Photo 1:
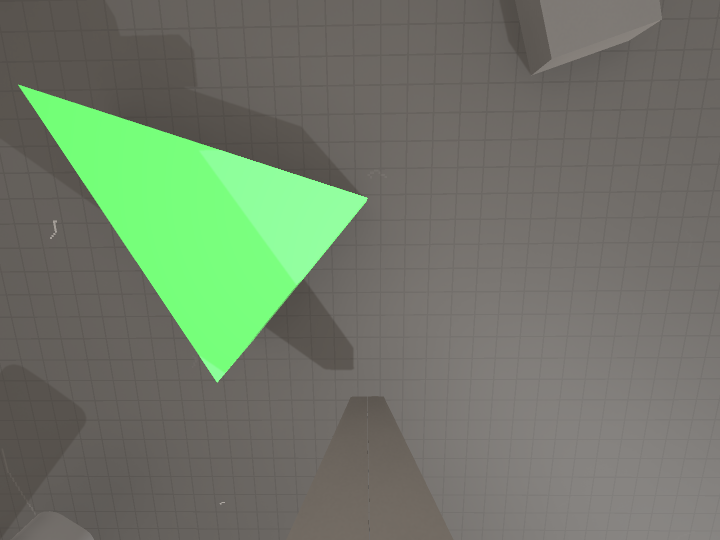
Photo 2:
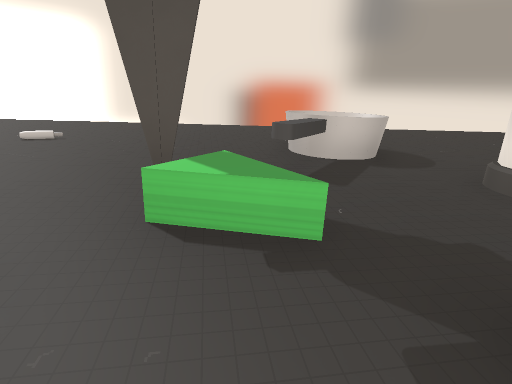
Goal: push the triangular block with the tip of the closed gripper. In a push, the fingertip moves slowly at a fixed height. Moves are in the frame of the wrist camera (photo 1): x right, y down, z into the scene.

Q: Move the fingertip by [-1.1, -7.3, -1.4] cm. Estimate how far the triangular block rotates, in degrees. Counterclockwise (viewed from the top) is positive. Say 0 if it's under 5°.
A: 25
